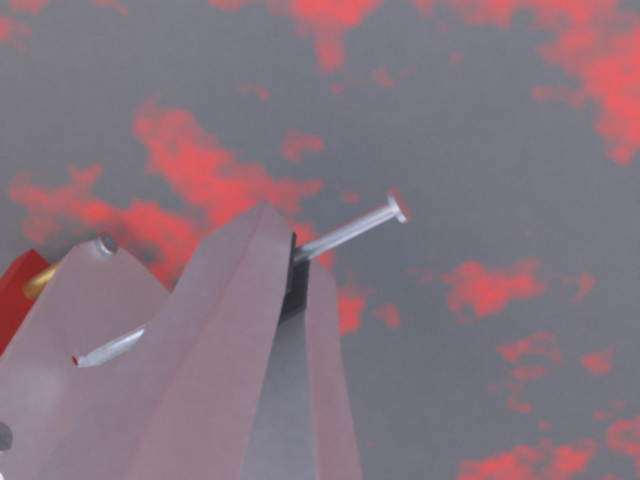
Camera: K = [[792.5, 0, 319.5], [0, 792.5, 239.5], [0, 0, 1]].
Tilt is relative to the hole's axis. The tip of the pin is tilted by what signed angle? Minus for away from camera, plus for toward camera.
+4°
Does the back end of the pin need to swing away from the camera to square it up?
No
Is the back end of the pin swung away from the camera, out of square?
Yes
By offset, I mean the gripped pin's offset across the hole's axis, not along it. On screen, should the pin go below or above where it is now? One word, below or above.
above
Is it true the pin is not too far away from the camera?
Yes
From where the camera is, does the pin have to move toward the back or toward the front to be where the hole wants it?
back
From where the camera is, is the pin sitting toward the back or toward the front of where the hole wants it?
front
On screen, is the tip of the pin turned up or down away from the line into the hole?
up
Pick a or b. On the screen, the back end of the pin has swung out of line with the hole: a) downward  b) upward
a
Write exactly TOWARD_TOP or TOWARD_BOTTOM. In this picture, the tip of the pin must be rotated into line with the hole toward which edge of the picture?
TOWARD_BOTTOM
